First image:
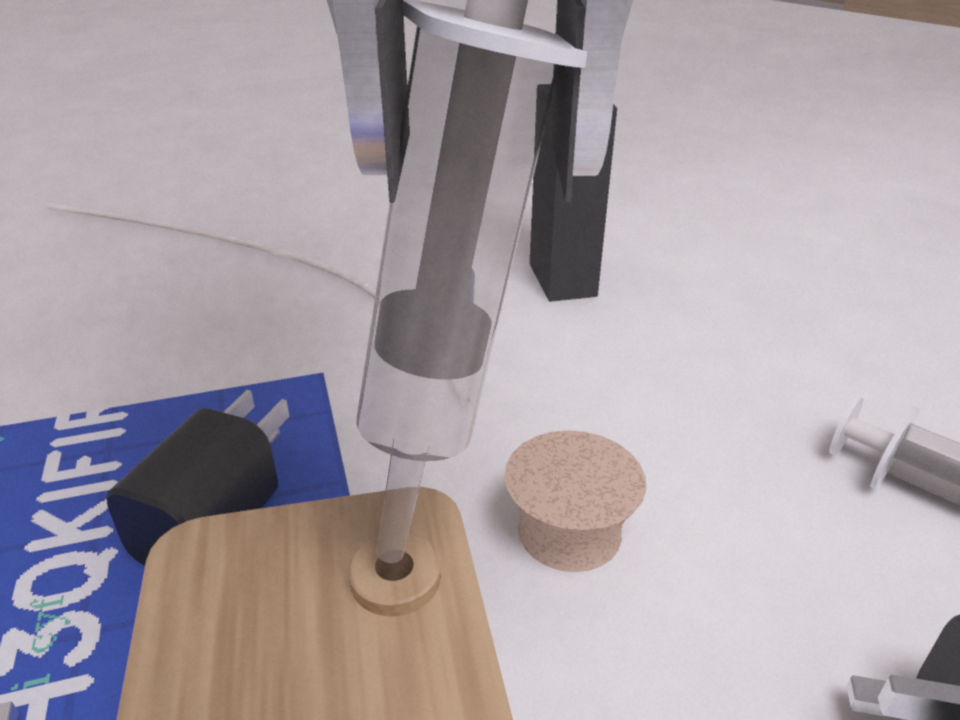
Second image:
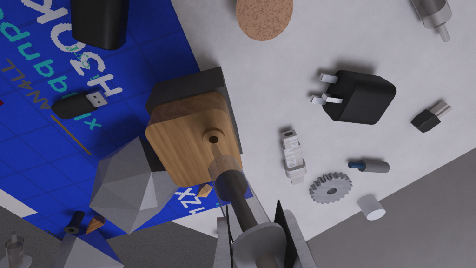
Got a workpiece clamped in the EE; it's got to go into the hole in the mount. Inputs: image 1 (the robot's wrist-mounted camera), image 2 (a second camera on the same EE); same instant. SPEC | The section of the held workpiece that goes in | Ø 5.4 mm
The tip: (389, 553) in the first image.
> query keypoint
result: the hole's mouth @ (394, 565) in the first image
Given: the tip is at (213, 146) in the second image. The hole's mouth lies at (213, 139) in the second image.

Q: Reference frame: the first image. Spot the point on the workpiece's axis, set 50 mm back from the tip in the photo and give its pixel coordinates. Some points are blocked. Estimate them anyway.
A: (446, 260)

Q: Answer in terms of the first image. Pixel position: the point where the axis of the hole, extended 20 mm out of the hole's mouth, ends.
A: (385, 476)

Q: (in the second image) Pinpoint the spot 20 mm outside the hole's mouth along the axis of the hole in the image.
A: (214, 160)

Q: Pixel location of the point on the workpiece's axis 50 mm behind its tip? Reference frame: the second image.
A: (237, 200)

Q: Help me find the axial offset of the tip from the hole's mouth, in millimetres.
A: 4.8 mm

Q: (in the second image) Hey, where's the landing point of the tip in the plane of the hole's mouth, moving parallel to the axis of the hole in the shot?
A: (213, 141)

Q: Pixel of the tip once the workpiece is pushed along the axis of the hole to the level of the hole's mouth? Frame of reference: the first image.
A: (391, 573)

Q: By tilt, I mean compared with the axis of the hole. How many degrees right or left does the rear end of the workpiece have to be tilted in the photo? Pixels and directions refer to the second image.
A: 11° left.

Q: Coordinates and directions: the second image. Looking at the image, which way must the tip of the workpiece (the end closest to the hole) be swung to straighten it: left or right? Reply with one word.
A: right

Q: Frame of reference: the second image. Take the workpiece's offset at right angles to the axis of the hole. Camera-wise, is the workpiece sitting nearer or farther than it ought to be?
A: farther

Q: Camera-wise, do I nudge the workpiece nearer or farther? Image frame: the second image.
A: nearer

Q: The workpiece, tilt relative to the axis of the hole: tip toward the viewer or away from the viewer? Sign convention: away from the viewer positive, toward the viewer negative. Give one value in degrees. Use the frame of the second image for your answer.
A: +9

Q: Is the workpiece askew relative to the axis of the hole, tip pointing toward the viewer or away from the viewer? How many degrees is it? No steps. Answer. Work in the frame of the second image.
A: Away, 9 degrees

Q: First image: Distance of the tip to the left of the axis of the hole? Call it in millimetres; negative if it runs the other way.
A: +0.6

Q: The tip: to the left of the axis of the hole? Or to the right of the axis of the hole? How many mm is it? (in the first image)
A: Left, 0.6 mm
